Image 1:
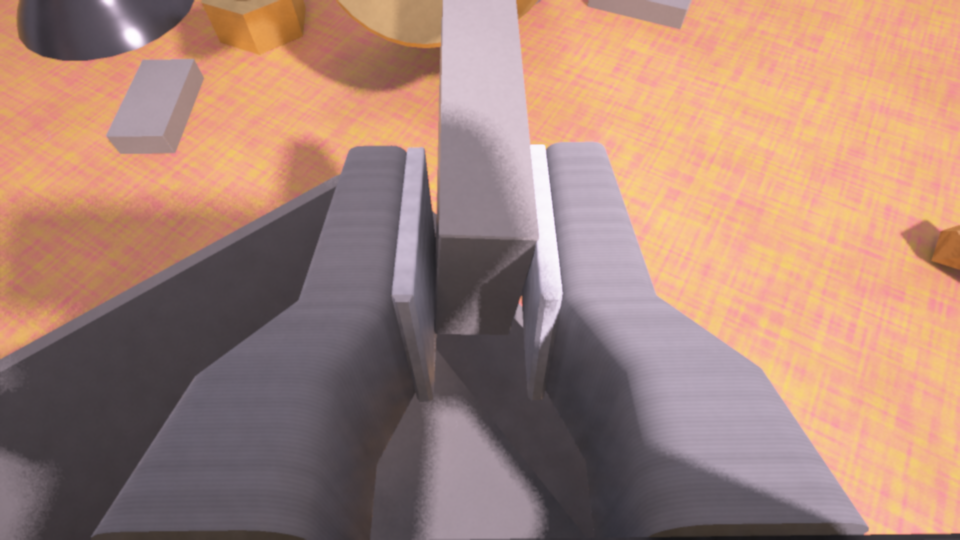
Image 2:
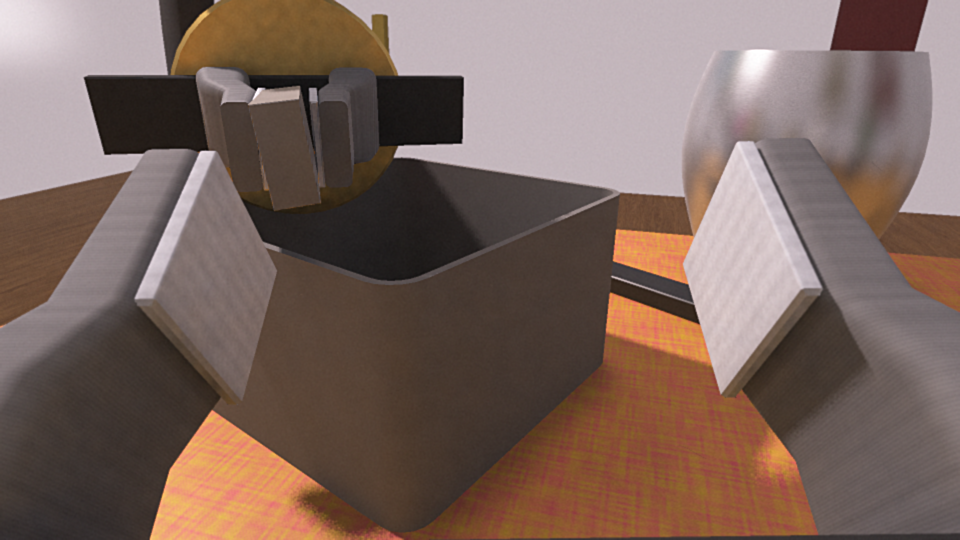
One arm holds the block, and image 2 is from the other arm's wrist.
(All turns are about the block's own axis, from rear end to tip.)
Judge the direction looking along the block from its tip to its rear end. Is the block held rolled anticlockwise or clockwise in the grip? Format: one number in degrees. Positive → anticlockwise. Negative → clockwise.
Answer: 6
